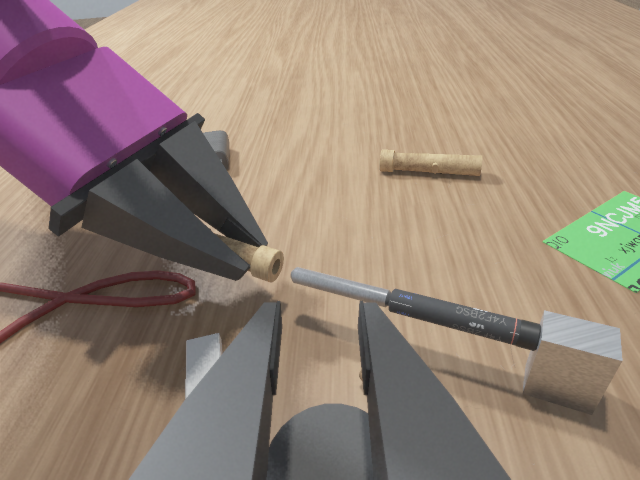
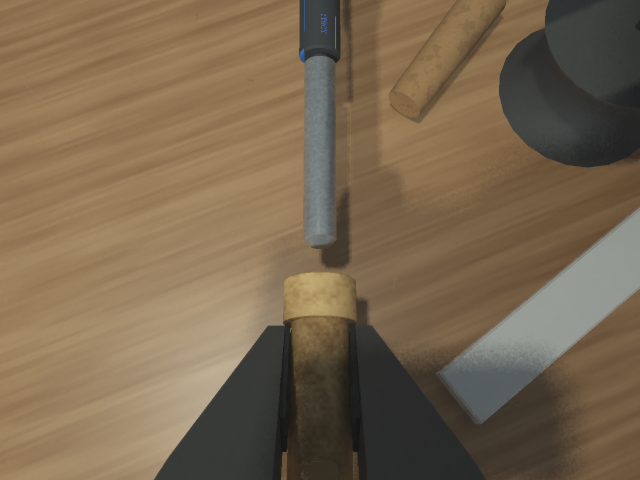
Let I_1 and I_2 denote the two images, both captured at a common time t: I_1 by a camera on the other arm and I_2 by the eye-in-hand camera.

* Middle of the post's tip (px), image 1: (292, 274)
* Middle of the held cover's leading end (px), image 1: (276, 266)
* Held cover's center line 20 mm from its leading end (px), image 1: (242, 255)
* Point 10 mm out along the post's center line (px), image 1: (275, 269)
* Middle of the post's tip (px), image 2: (319, 246)
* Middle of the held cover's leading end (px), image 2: (320, 281)
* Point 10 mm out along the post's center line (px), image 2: (319, 288)
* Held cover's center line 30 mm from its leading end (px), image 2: (320, 416)
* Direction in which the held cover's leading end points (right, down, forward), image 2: [0.00, -0.94, 0.34]
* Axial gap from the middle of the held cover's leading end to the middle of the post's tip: 9 mm
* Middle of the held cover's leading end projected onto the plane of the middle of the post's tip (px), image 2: (320, 244)
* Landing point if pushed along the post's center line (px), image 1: (291, 270)
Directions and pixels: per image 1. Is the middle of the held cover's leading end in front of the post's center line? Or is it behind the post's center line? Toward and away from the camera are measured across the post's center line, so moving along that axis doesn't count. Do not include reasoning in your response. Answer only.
In front
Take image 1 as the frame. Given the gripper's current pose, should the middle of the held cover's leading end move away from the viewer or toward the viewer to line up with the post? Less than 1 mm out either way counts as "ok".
Away
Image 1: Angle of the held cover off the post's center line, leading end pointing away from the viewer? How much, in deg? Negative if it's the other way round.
4
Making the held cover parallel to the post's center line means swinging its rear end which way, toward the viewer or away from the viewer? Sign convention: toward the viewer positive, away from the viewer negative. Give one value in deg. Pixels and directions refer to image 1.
-4
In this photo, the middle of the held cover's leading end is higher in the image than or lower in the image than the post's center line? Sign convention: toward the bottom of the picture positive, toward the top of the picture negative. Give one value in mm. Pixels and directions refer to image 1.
-2
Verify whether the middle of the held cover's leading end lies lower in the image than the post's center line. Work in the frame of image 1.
No
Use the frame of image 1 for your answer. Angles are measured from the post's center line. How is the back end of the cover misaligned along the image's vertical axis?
Tilted up
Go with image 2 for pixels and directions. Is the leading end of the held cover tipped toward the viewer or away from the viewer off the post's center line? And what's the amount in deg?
Away, 5°
